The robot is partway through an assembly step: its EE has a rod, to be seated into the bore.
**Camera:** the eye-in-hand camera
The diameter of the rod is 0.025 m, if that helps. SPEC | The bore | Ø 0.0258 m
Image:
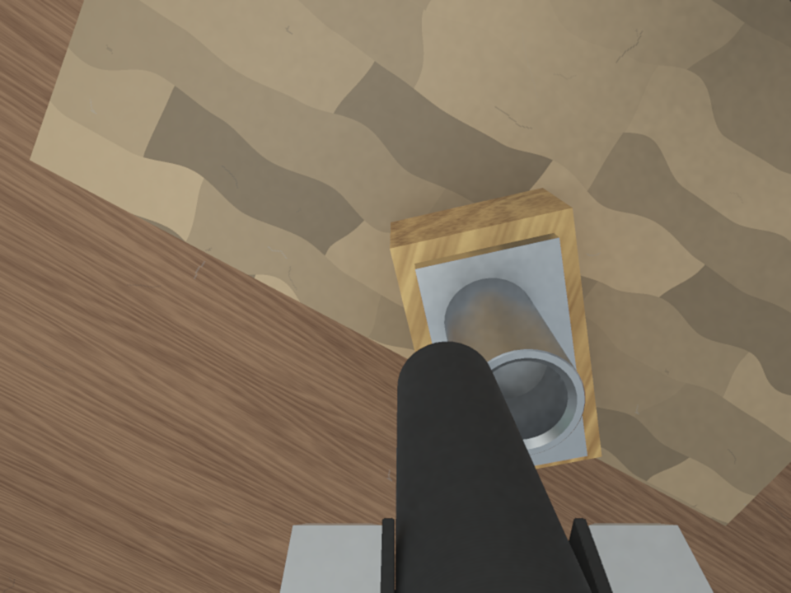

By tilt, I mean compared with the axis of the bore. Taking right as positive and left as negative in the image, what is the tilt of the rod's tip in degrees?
-2°
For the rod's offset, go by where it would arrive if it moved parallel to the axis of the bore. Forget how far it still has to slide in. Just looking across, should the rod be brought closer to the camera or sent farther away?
farther away
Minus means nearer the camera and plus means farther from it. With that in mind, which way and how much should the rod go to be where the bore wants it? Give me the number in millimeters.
+17.4 mm
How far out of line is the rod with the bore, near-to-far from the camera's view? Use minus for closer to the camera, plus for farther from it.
-17.4 mm
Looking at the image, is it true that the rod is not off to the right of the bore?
Yes
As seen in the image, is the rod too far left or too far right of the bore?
Too far left
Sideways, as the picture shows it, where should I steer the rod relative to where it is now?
Further right
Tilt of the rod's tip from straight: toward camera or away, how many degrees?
Away, 7°
